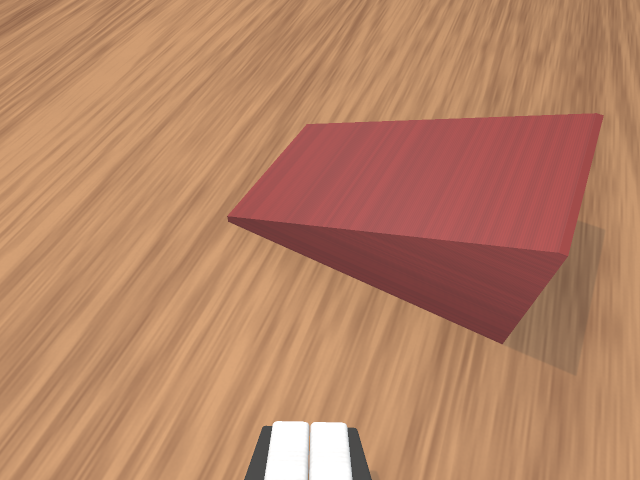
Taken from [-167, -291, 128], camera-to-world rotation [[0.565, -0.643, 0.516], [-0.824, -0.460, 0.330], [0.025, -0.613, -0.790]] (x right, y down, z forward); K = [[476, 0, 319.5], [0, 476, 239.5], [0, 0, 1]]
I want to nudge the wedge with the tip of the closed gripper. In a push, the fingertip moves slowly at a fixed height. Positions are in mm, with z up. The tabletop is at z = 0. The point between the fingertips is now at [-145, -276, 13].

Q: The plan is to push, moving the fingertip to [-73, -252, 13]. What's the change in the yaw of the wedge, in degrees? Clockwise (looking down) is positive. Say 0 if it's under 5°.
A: 15
